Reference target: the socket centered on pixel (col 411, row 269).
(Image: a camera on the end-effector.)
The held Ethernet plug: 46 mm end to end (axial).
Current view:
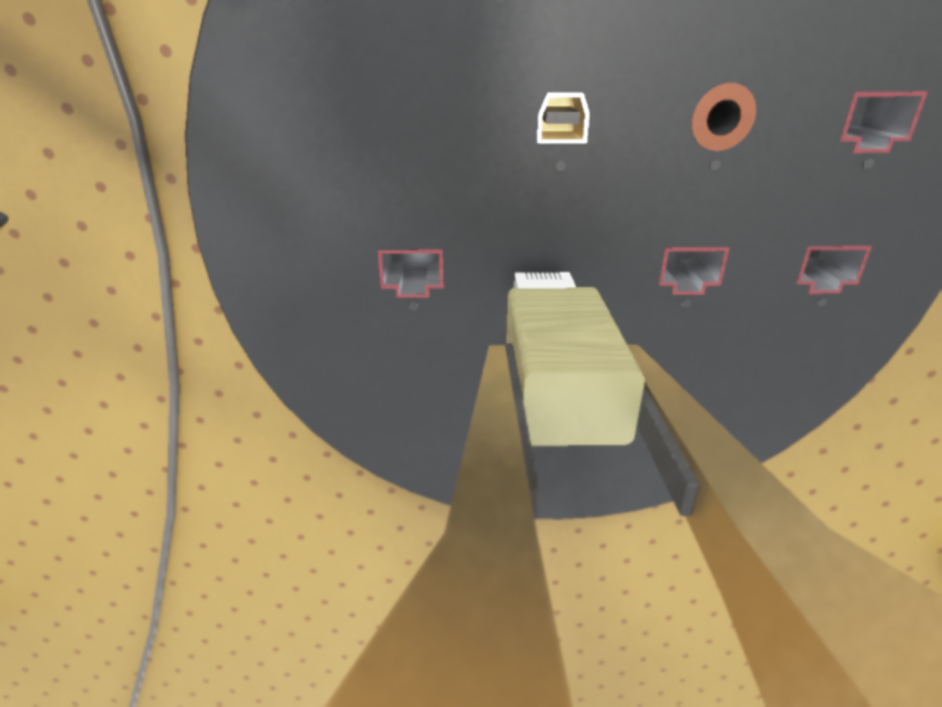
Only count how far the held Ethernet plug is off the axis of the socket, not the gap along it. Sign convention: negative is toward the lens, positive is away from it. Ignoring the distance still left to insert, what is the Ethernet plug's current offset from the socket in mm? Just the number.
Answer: 5.0
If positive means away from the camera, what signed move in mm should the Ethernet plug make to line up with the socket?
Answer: -5.0 mm
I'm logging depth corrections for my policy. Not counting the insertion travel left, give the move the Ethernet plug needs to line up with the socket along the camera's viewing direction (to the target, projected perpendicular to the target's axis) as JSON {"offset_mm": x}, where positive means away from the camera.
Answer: {"offset_mm": -5.0}
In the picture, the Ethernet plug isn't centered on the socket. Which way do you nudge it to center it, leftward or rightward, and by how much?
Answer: Leftward, 27.9 mm
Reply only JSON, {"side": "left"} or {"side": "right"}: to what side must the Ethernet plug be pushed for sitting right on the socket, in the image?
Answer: {"side": "left"}
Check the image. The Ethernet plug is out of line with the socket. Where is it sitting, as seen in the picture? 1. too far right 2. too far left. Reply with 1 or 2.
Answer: 1
